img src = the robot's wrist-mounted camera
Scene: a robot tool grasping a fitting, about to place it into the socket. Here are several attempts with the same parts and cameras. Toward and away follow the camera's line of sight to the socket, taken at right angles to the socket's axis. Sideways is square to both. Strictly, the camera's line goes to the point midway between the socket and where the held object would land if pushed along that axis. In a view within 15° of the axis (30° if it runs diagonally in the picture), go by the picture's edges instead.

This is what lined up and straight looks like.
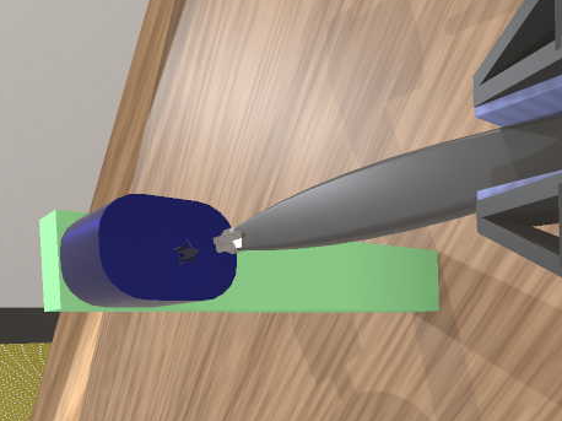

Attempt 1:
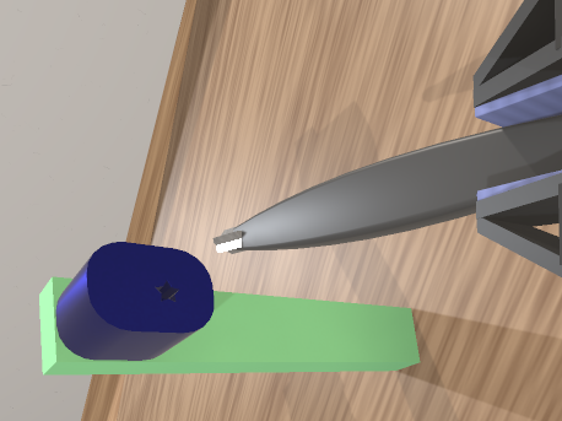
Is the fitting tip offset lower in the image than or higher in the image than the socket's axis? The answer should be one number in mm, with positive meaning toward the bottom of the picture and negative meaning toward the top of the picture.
1.6

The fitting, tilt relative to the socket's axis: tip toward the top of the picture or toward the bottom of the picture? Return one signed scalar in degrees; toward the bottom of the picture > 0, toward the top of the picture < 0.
-14

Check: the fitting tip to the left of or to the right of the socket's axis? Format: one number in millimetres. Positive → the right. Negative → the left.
-1.8

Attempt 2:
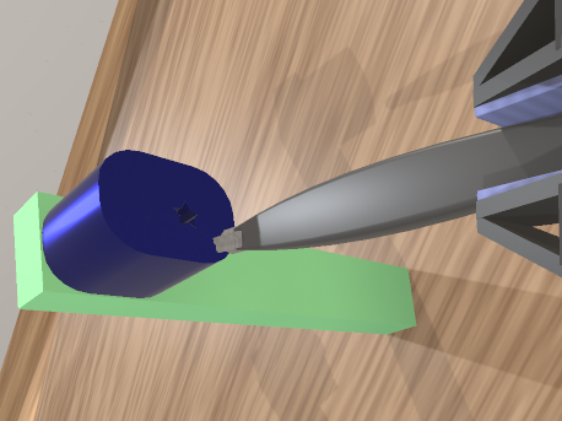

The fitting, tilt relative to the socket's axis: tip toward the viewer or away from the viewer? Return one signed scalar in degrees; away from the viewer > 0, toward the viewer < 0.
13

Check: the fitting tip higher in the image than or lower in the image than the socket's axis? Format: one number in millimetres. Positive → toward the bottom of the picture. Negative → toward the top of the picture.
7.1

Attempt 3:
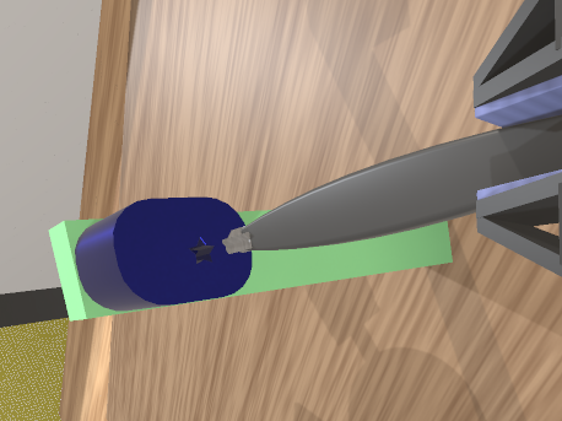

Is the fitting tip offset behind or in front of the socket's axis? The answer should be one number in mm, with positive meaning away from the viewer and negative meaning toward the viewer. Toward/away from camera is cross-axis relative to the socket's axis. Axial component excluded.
0.0

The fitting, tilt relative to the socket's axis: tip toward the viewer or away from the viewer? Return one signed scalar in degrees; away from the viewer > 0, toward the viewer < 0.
0

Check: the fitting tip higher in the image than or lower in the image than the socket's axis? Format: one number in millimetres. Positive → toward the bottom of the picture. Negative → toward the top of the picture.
0.0
